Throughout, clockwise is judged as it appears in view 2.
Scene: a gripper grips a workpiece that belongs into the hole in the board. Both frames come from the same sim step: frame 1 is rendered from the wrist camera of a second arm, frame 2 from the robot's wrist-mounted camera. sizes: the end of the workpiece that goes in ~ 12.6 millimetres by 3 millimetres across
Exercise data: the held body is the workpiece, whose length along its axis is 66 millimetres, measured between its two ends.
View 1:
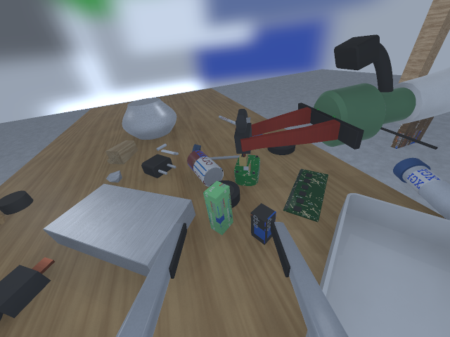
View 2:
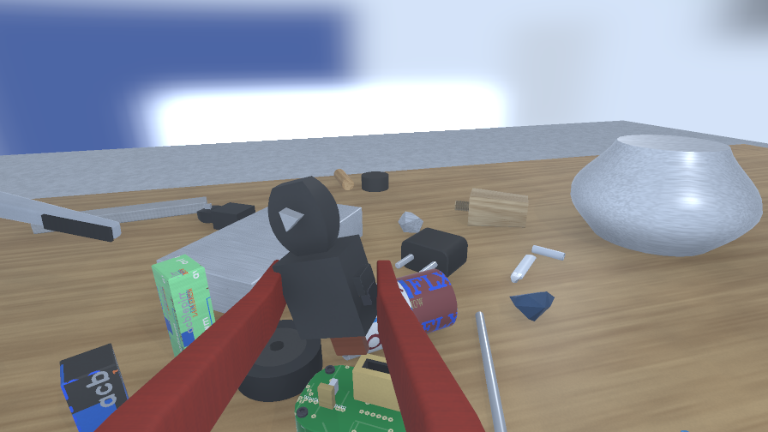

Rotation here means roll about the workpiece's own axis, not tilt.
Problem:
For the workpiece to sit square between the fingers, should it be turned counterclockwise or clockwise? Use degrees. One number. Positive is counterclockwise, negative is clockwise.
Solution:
20
